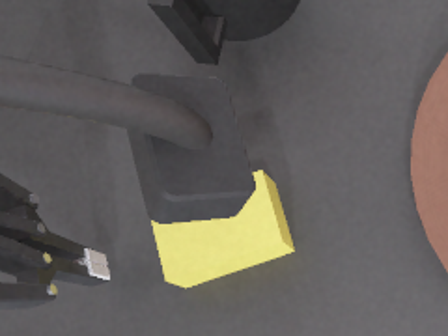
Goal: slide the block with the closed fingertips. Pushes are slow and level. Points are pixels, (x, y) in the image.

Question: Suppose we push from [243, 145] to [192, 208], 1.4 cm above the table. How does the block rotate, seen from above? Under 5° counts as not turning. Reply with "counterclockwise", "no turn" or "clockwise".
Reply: counterclockwise

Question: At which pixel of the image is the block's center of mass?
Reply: [223, 229]

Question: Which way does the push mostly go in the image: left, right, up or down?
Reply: down
